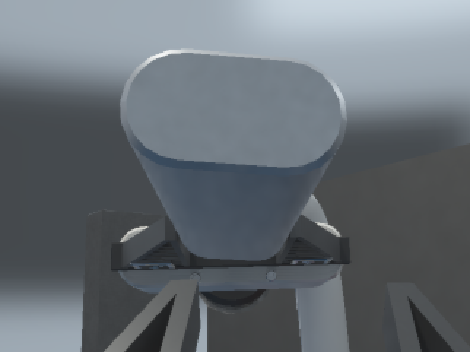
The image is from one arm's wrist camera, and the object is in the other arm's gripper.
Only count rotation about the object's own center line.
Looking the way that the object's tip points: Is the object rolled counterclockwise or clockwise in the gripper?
Counterclockwise

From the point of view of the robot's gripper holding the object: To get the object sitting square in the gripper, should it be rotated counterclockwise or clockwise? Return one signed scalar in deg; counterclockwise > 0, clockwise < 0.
-5

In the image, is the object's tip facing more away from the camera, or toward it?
Toward
